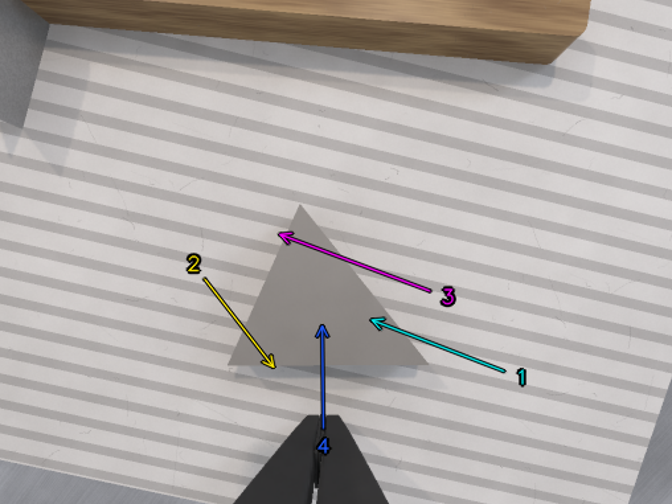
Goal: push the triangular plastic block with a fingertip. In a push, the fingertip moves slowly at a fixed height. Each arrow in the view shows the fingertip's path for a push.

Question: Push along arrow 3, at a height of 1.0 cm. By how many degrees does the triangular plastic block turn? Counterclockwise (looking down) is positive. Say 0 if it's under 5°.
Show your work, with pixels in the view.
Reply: The push goes from (429, 291) to (280, 234).
In the view, it goes mostly left.
The center of mass is at (320, 310).
The push's line passes above the center of mass.
Pushing left, above the center of mass, turns it counterclockwise.
Answer: 24
